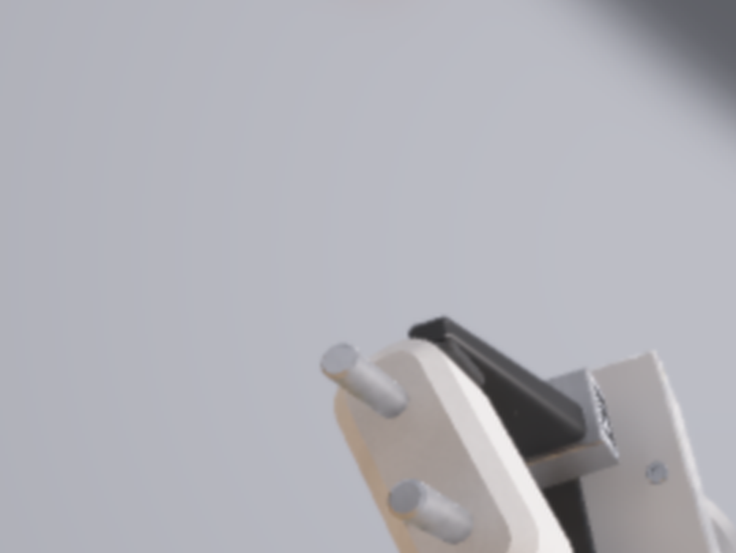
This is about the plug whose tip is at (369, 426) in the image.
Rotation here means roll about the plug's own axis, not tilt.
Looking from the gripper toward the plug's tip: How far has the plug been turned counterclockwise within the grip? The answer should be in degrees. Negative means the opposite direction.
-17
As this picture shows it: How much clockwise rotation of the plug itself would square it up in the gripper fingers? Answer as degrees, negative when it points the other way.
17
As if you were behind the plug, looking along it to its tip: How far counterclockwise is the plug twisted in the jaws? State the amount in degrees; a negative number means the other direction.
-17
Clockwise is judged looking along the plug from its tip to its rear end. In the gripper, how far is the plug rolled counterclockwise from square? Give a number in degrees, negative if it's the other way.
17
